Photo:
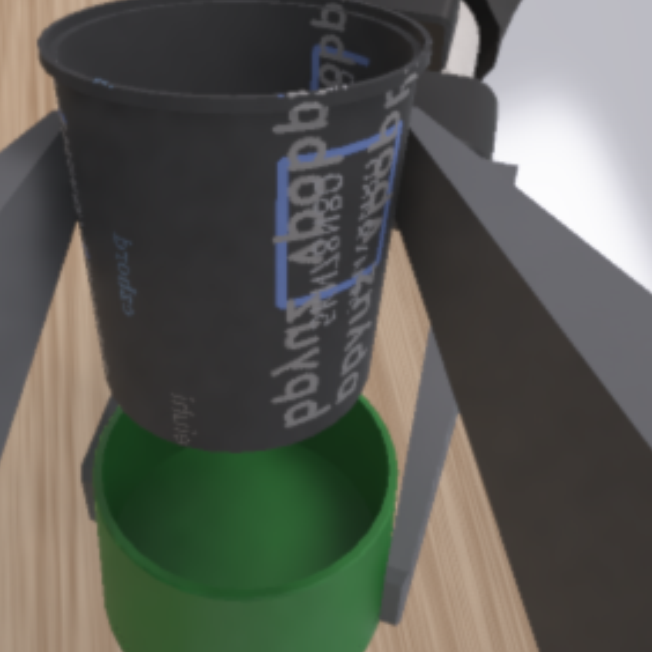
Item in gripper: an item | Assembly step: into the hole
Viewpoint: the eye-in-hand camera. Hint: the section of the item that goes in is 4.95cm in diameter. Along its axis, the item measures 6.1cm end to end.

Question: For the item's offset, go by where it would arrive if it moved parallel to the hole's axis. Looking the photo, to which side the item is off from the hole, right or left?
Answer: Left
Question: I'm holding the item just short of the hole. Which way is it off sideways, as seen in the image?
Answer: Left.
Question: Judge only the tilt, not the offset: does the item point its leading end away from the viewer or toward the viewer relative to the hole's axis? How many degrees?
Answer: 0 degrees
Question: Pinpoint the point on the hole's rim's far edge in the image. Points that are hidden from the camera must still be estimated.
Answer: (246, 354)
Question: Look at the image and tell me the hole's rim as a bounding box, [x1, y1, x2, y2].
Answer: [101, 354, 388, 589]
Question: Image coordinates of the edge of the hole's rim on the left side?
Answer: (104, 451)
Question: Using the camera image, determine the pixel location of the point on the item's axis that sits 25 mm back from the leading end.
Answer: (237, 231)
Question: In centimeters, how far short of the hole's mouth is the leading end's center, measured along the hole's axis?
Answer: 2.34 cm
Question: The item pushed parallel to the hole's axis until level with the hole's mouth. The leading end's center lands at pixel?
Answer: (238, 441)
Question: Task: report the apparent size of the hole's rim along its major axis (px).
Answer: 287 px
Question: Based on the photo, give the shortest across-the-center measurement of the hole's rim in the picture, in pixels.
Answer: 234 px
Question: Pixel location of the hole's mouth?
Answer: (246, 450)
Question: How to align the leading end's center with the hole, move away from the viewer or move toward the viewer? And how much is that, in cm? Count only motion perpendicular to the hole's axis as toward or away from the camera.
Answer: Toward, 0.22 cm
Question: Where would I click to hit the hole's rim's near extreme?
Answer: (246, 589)
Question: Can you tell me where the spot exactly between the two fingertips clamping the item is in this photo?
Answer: (237, 151)
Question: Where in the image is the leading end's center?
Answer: (238, 346)
